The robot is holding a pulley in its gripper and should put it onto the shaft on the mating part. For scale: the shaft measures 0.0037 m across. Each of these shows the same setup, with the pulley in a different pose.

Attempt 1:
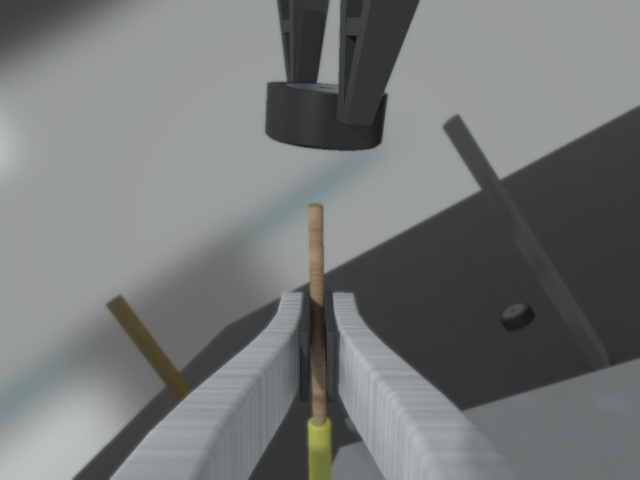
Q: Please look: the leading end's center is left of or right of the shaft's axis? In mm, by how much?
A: Right, 2.1 mm
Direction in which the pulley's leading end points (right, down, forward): [-0.08, 0.93, 0.35]

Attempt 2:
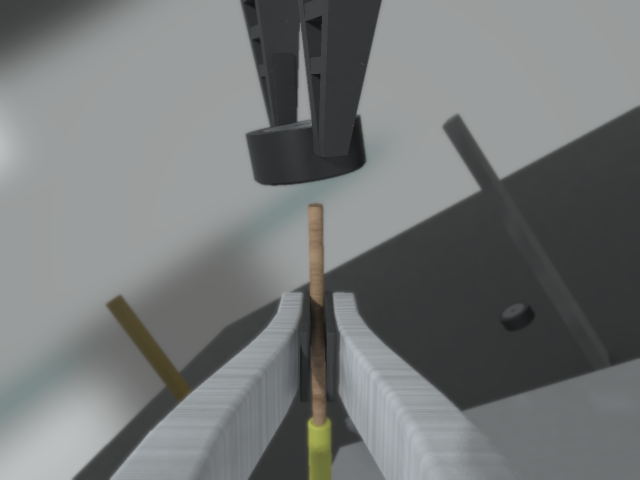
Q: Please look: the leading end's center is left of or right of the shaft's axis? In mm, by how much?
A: Left, 1.0 mm
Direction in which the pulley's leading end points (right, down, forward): [0.16, 0.95, 0.28]

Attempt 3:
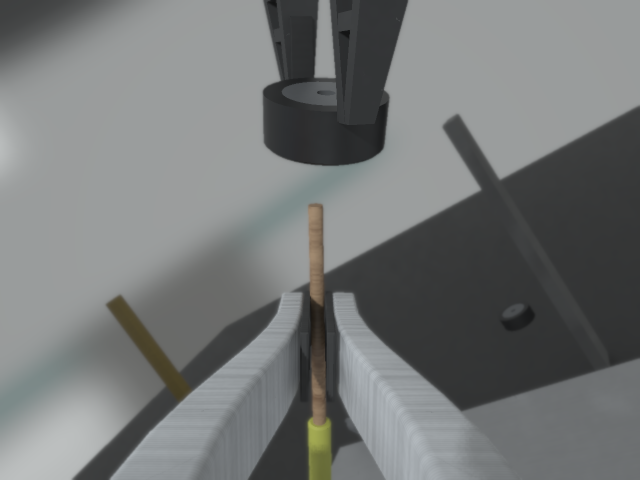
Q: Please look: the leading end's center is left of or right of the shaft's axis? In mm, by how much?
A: Right, 2.2 mm
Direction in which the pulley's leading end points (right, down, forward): [-0.04, 0.86, 0.51]

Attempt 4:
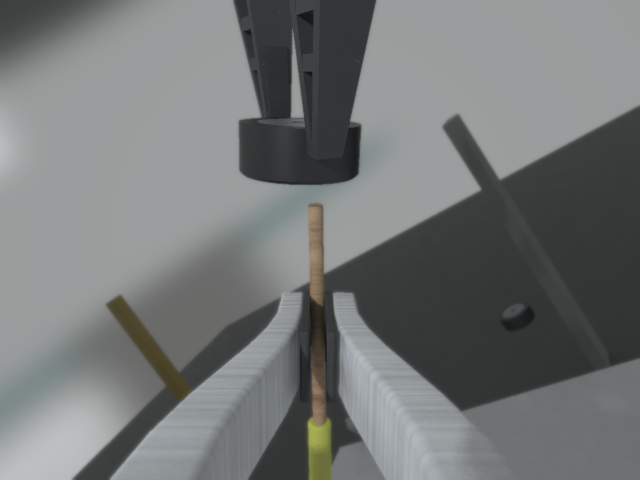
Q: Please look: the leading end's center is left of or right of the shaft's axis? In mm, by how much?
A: Left, 3.8 mm
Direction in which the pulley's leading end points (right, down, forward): [-0.03, 0.95, 0.30]

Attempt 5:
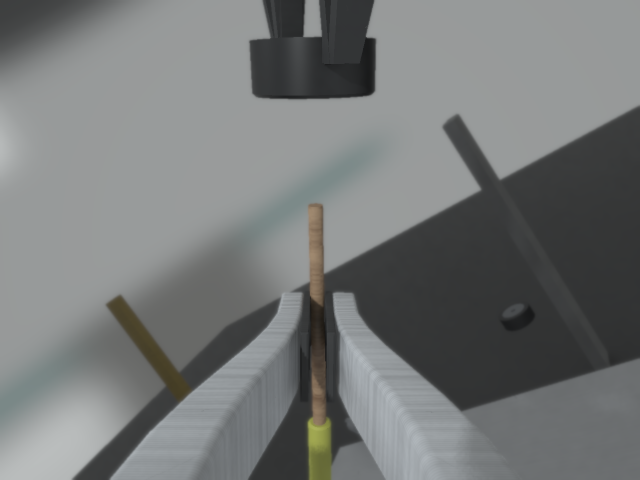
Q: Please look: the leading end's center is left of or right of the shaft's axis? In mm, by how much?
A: 0.0 mm
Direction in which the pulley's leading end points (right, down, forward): [0.02, 0.95, 0.32]

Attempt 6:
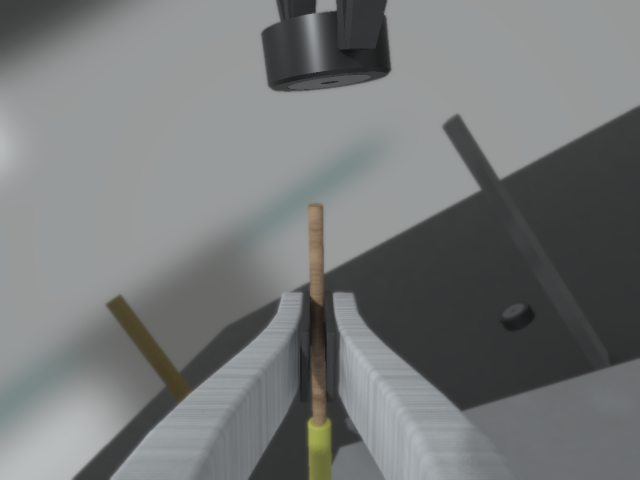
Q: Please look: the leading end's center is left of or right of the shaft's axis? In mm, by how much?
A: Right, 3.7 mm
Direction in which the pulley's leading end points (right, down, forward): [0.12, 0.98, 0.18]

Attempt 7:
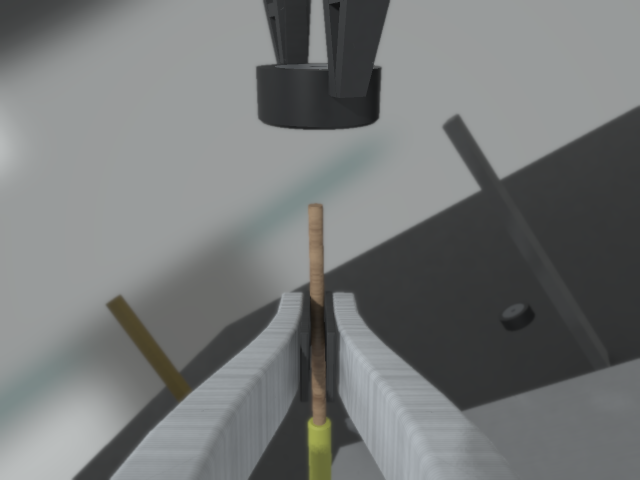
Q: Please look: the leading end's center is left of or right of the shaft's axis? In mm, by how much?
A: Right, 1.0 mm
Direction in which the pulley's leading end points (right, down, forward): [0.00, 0.93, 0.37]

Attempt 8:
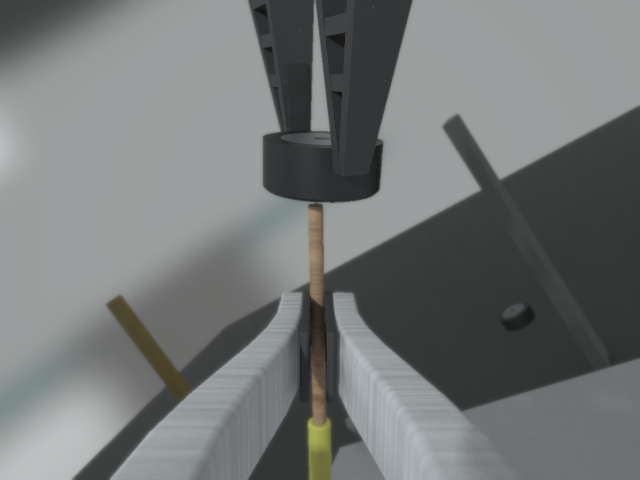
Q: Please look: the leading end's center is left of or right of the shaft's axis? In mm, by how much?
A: Right, 1.4 mm
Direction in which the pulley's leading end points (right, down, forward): [-0.04, 0.95, 0.32]
